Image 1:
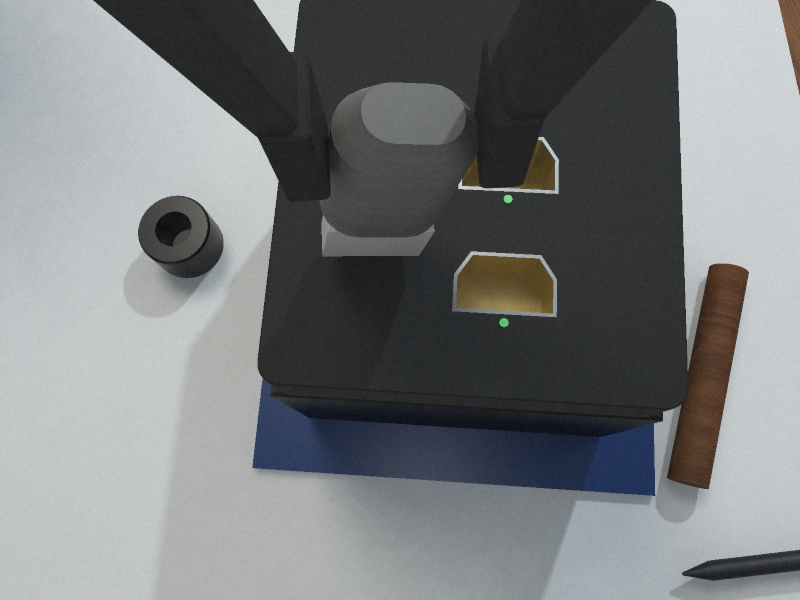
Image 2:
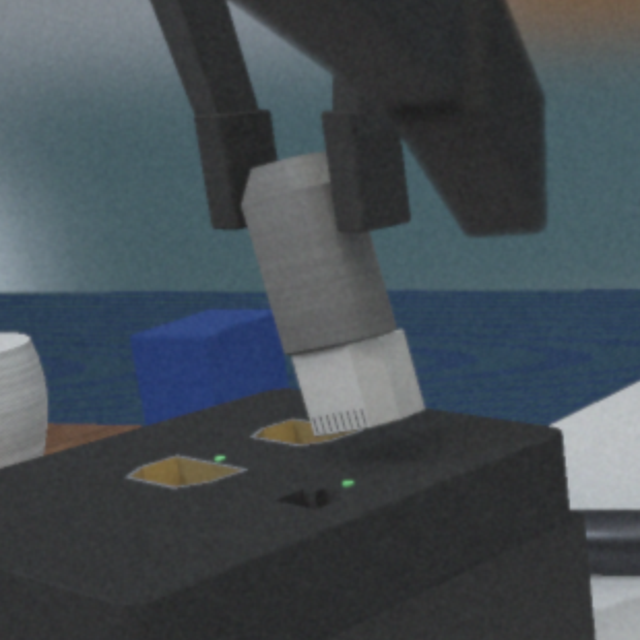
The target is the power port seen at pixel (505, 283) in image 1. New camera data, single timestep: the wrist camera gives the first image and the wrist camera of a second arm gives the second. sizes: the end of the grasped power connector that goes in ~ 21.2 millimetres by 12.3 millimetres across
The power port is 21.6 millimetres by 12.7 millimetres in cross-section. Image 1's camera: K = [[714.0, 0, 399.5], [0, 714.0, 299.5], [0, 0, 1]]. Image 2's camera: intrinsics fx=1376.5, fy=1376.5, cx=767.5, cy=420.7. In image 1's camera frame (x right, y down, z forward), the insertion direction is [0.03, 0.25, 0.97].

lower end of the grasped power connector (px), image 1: (369, 229)
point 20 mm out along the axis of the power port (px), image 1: (516, 256)
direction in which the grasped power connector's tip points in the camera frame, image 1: [-0.17, 0.24, 0.96]
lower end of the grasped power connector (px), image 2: (364, 424)
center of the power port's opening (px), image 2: (301, 432)
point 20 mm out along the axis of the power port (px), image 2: (287, 342)
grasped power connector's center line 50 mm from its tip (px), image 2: (293, 173)
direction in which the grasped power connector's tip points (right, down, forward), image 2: [0.22, 0.96, 0.17]
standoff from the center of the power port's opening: 7.7 mm
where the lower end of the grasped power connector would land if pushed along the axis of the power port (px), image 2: (369, 461)
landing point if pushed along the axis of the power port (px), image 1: (372, 241)

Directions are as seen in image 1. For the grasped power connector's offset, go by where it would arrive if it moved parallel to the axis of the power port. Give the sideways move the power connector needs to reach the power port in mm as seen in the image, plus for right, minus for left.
+30.8 mm

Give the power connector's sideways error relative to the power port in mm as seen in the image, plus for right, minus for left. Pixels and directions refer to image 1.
-30.8 mm

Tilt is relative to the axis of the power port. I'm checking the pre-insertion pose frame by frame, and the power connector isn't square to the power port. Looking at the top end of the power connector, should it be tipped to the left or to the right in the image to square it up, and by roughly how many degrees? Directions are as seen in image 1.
To the left, about 12°

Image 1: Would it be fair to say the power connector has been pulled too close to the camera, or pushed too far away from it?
pushed

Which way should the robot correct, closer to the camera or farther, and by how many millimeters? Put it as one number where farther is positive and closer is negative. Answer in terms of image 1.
-8.2 mm

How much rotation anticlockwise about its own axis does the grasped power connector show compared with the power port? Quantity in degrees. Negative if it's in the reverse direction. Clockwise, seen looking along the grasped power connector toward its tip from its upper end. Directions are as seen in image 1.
7

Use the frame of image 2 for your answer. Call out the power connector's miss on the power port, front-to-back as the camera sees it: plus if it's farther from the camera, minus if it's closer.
-29.3 mm

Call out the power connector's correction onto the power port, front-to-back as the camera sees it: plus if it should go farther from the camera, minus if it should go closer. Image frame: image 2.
+29.3 mm
